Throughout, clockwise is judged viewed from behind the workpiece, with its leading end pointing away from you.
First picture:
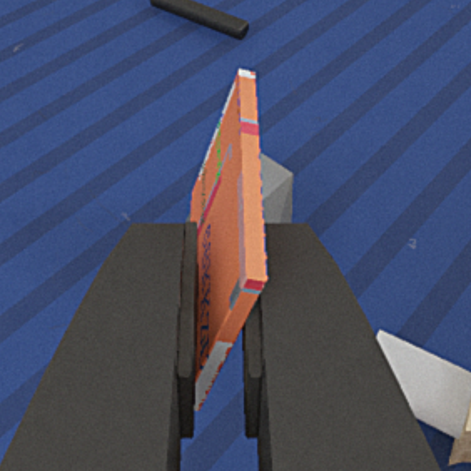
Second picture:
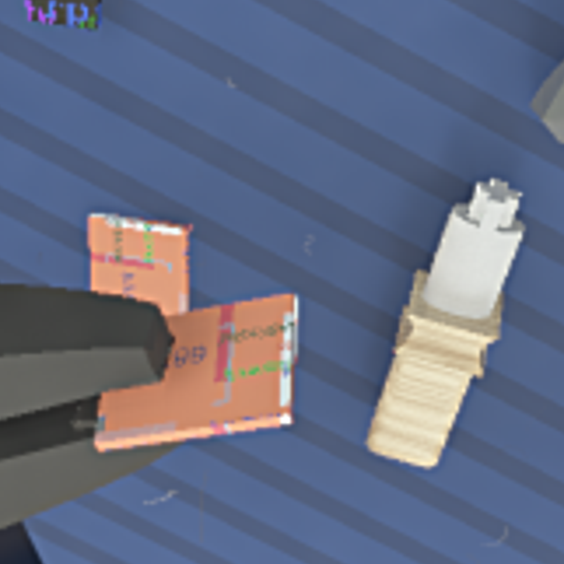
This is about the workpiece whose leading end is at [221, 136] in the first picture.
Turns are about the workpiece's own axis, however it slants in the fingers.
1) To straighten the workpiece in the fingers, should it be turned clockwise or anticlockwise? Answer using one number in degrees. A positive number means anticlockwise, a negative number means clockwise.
+16
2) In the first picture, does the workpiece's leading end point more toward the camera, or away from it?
Away
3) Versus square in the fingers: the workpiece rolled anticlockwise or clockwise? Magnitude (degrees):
Clockwise, 16°
